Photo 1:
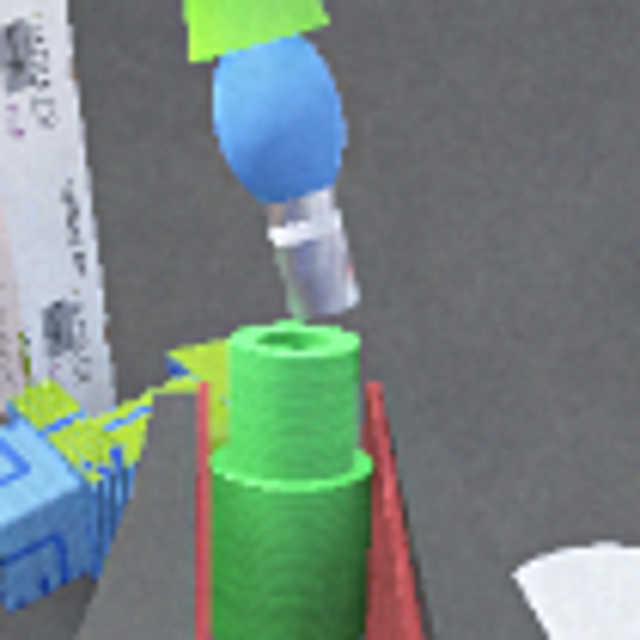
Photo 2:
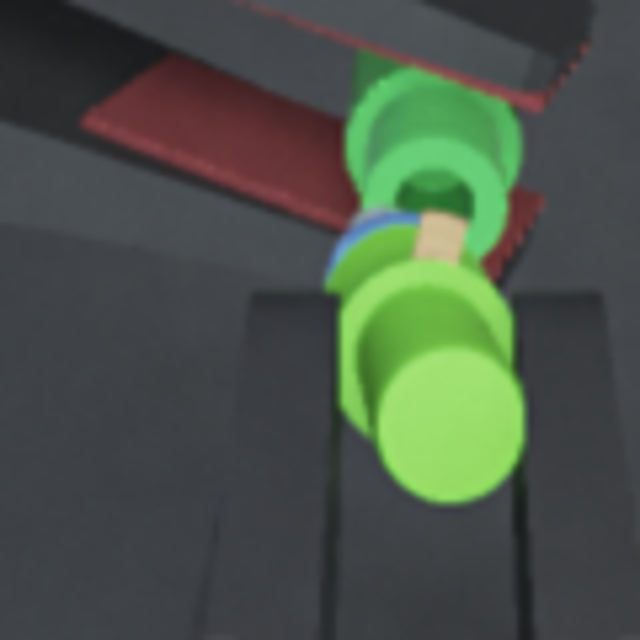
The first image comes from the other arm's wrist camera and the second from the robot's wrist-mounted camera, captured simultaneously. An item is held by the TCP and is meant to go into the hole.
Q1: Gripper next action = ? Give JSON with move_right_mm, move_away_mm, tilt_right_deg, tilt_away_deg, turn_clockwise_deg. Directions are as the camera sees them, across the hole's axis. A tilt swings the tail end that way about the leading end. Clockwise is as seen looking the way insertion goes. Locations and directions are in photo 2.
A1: {"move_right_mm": 3.7, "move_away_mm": -1.2, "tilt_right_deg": -6, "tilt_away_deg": 15, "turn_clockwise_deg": 0}
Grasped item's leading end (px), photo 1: (326, 308)
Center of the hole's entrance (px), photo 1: (294, 339)
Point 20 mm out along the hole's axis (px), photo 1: (302, 75)
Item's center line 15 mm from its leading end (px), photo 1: (276, 110)
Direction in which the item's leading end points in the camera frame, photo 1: [0.26, 0.93, 0.26]
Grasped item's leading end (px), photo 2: (380, 243)
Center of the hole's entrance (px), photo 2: (434, 206)
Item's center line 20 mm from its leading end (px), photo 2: (407, 311)
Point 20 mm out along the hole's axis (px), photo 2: (435, 350)
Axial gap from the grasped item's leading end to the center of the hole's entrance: 3 mm
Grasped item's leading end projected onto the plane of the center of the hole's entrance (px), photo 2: (381, 222)
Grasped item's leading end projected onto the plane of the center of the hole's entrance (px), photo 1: (324, 351)
